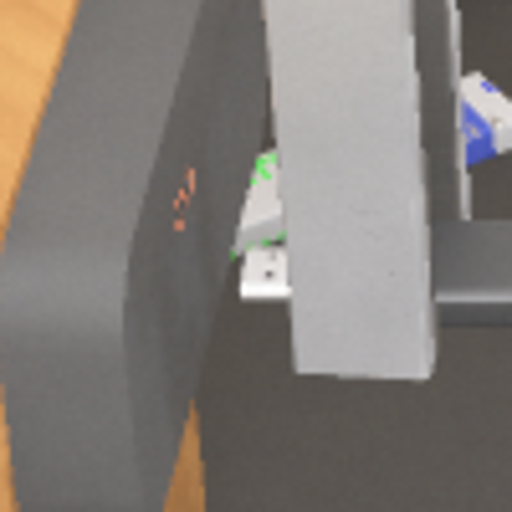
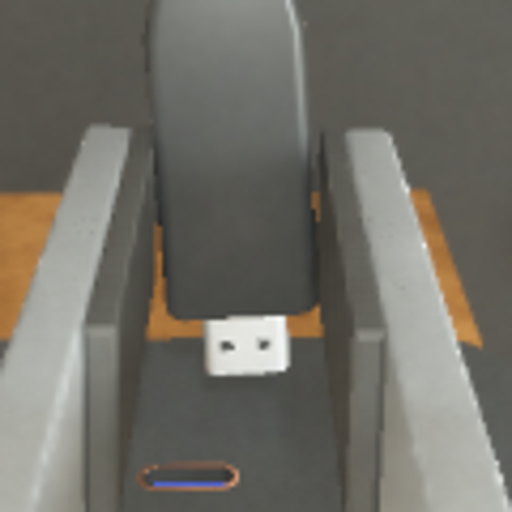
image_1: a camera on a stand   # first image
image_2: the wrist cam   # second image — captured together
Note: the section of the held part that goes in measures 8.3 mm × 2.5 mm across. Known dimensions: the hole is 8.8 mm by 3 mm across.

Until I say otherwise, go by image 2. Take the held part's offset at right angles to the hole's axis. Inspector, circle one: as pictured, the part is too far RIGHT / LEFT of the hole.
Right
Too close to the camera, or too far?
Too far.
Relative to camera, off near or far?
Far
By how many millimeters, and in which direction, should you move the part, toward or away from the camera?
6.3 mm toward the camera
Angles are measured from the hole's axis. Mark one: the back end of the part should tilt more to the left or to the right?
right
